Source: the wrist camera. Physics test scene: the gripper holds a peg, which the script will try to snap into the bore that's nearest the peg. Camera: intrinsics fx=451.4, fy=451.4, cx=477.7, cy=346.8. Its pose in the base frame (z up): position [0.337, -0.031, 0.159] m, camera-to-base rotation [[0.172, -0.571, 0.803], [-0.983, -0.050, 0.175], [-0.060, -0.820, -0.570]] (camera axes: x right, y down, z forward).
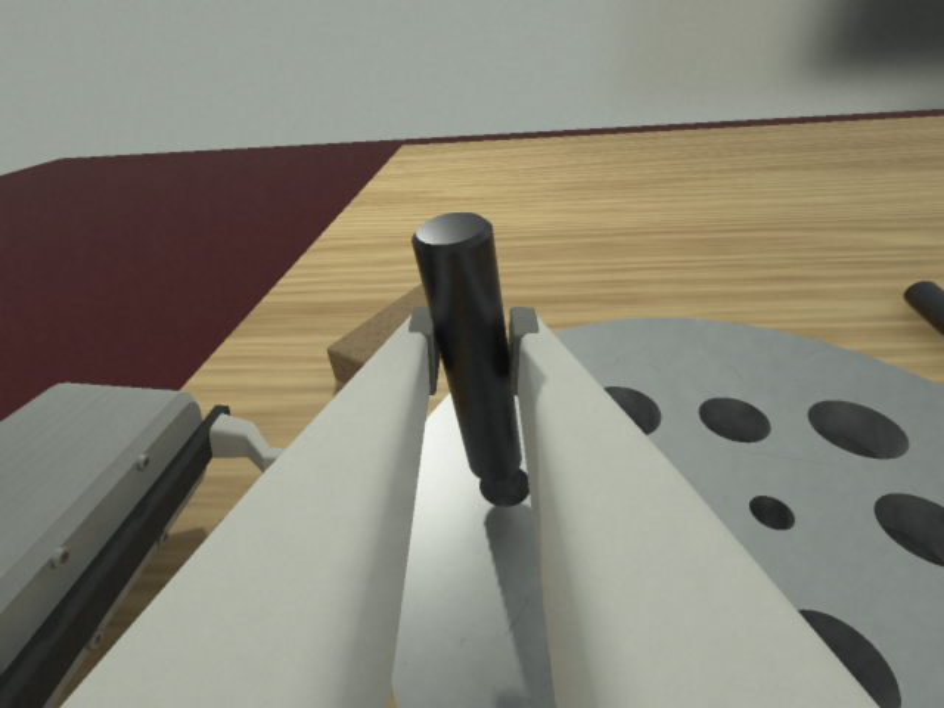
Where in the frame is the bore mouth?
(505, 484)

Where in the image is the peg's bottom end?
(495, 461)

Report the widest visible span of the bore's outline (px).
52

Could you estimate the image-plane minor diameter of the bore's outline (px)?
42

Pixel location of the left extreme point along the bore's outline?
(479, 485)

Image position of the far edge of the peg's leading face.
(494, 442)

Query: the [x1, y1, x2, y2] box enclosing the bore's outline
[479, 464, 531, 507]

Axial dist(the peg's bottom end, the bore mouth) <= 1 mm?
no

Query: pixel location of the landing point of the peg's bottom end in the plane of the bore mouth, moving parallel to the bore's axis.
(496, 486)

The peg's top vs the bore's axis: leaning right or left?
left

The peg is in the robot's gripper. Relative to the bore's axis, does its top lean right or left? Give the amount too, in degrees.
4.5° left

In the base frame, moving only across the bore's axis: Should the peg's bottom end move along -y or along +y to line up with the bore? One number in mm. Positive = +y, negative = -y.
-3

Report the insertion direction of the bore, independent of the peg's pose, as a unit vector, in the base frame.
[0.00, 0.00, -1.00]

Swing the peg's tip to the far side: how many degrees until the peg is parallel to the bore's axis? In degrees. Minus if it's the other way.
-5.2

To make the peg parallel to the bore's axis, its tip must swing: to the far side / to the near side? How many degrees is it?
5.2° to the near side

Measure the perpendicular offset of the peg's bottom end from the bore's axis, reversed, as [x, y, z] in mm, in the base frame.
[0.9, -2.6, 0.0]

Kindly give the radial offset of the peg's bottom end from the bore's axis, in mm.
3
